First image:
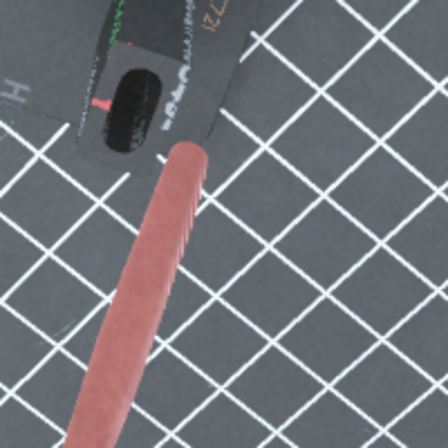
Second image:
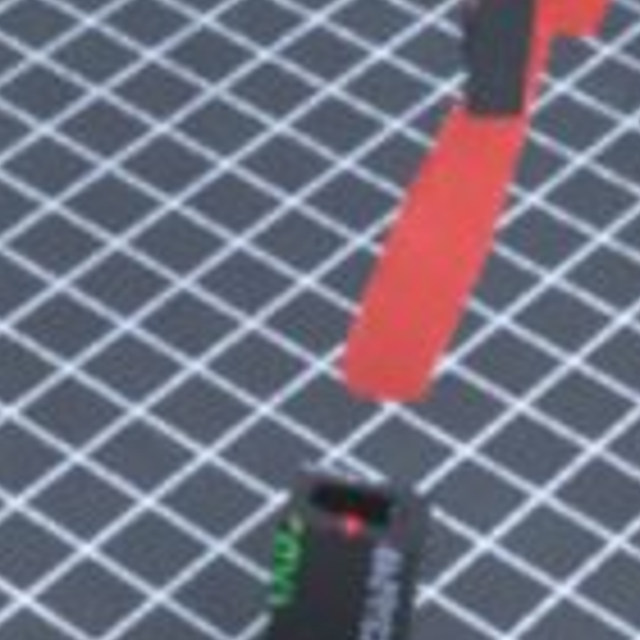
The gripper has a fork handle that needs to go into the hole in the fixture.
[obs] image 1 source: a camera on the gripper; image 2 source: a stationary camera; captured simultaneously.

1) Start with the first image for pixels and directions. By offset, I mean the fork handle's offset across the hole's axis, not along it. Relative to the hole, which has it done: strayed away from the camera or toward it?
away

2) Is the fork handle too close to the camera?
No.

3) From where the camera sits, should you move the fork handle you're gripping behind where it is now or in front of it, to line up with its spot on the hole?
In front

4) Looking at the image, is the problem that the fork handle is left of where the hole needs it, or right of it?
It's right of it.

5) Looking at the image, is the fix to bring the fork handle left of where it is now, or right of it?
The fix is to bring it left.

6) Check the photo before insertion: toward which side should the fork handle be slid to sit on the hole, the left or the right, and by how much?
The left, 10 mm

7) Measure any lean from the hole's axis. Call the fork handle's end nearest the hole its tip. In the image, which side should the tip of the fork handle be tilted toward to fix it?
Left

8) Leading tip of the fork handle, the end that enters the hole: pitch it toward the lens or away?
Away

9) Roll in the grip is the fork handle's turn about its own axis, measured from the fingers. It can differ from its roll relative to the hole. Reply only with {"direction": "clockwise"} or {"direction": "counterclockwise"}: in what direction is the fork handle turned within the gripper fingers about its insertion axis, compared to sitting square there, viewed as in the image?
{"direction": "clockwise"}

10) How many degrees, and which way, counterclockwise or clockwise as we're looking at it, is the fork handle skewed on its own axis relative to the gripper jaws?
6 degrees clockwise

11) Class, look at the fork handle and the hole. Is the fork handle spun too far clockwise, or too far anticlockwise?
anticlockwise
